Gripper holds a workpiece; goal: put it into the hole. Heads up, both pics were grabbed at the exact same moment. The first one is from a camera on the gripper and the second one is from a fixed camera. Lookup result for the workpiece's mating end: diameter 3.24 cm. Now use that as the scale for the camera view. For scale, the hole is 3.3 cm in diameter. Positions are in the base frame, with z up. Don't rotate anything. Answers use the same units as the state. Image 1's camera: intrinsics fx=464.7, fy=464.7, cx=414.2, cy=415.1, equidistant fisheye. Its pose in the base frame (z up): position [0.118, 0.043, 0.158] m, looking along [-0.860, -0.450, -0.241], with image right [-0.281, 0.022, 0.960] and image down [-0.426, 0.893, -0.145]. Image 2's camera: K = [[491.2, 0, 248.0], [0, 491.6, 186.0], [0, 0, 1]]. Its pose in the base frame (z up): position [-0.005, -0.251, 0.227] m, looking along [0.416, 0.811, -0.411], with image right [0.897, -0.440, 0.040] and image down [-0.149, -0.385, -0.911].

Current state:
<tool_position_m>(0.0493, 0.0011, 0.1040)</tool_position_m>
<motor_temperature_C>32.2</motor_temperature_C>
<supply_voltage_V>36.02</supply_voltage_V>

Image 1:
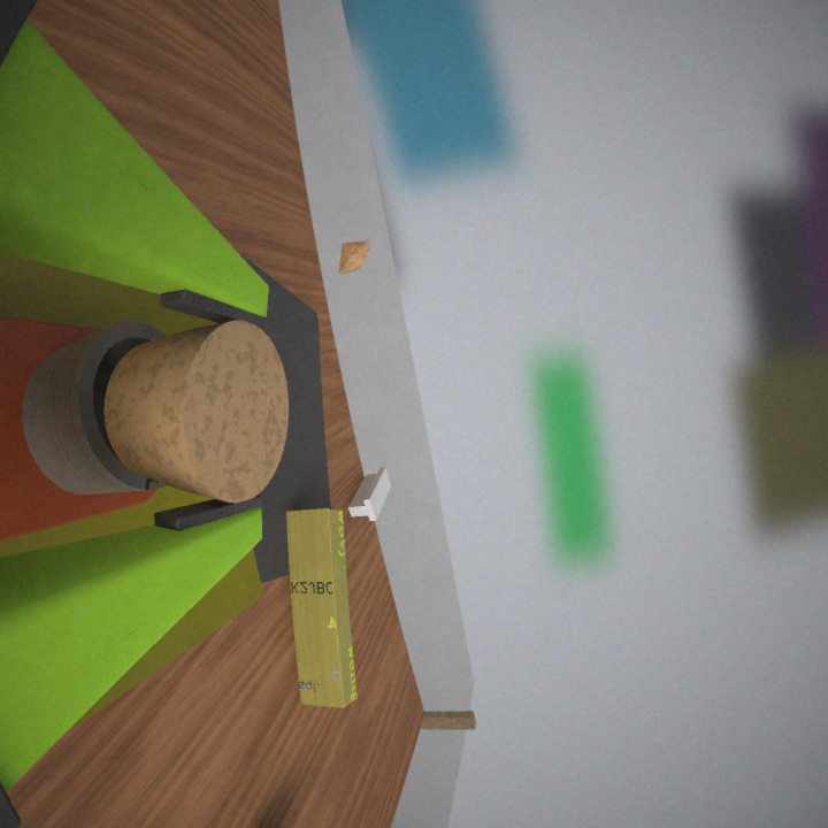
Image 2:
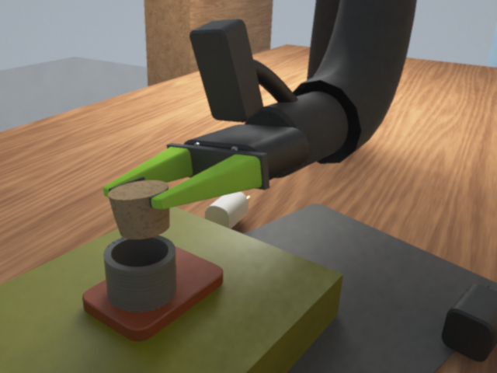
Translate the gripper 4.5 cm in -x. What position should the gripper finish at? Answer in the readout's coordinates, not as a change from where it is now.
(0.0043, 0.0011, 0.1040)

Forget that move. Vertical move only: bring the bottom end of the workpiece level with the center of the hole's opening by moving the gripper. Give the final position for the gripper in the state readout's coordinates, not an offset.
(0.0493, 0.0011, 0.0934)
